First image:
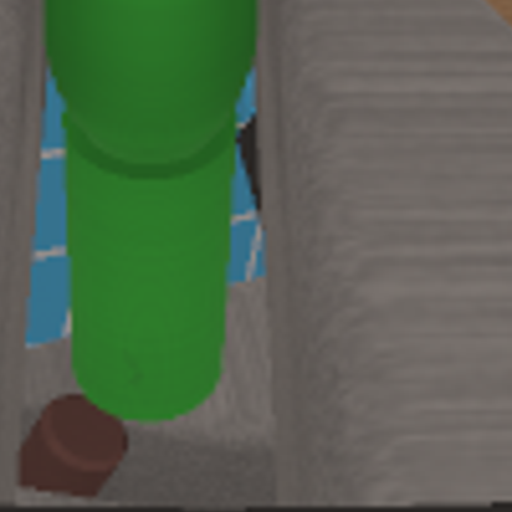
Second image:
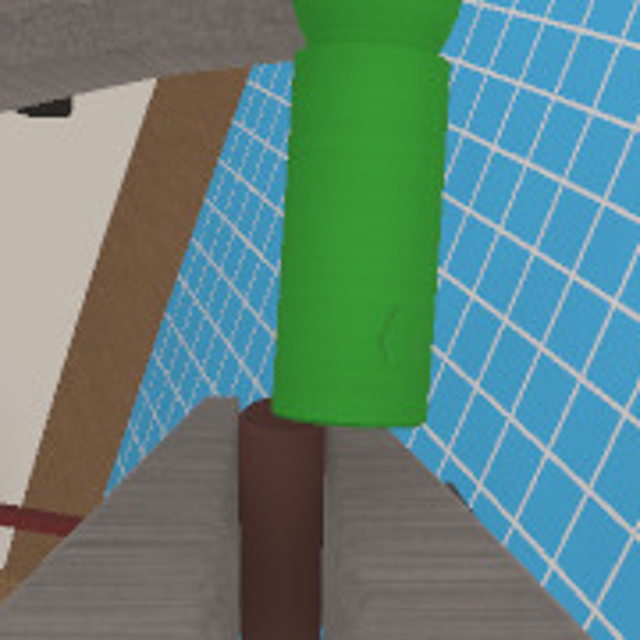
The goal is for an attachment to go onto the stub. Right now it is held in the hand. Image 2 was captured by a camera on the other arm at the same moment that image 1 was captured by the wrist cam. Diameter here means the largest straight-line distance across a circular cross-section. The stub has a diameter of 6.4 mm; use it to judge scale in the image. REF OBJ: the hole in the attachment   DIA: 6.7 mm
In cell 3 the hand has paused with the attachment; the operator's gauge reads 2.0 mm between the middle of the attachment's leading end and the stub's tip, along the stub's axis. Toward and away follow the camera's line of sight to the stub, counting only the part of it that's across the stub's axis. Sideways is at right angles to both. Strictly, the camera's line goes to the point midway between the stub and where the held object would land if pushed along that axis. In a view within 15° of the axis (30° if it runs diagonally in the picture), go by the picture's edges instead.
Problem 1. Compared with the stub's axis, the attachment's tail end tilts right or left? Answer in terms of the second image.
right
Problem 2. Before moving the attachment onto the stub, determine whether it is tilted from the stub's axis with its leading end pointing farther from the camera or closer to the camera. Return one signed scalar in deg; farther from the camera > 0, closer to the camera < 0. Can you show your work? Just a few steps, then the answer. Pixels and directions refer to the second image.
If it were straight, the attachment would be seen about 62° from end-on
It's seen about 84° from end-on
Its tail end leans 84 - 62 = 22° farther from the camera, so its leading end points closer to the camera
Answer: -22
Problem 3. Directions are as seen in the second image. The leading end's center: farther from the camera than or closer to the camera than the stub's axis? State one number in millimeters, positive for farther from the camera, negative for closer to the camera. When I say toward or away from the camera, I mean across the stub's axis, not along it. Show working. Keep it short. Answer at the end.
The second image: leading end at (348, 418), stub at (281, 413)
The first image: leading end at (147, 363), stub at (87, 428)
Let g be the gap along the axis, d the offset away from the second image's camera, and s the offset to the right in the second image
s ≈ 4.7 mm
In the second image it looks -0.4 mm out along the axis: 0.88 g + 0.47 d - 0.01 s = -0.4
In the first image it looks 1.0 mm across the axis (right is positive): -0.83 d - 0.56 s = 1.0
Solving: g = 1.9 mm, d = -4.4 mm
Answer: -4.4
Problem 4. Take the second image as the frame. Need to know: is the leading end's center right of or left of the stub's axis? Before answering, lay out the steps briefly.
Leading end at (348, 418), stub at (281, 413)
Gap along the axis ≈ 2.0 mm
Pushed straight on, it lands at (347, 444)
Its miss has a component of 66.7 px right
Scale that way ≈ 14.2 px/mm
Offset = 66.7 / 14.2 = 4.7 mm
Answer: right
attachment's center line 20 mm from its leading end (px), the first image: (149, 168)
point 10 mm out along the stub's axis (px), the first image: (142, 345)
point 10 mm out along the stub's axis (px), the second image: (282, 283)
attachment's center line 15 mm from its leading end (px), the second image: (363, 198)
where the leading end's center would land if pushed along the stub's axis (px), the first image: (136, 379)
